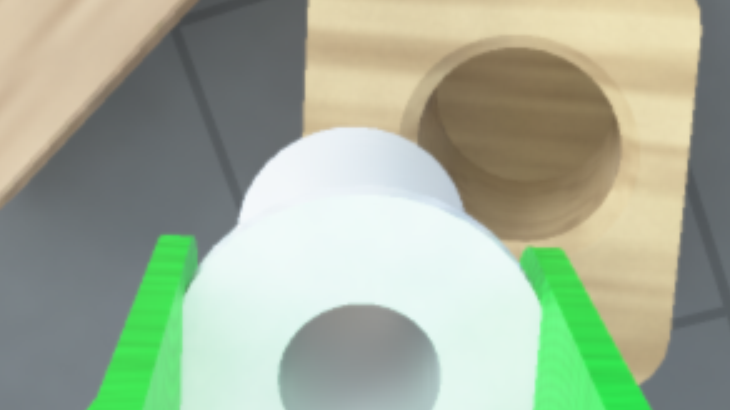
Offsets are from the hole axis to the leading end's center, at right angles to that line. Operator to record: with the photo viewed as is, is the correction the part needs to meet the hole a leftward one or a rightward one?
Rightward

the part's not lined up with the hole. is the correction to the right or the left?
to the right

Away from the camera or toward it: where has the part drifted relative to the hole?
Away from it

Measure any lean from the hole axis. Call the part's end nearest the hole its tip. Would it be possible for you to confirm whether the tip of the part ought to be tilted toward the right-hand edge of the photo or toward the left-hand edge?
It ought to be tilted toward the right-hand edge.
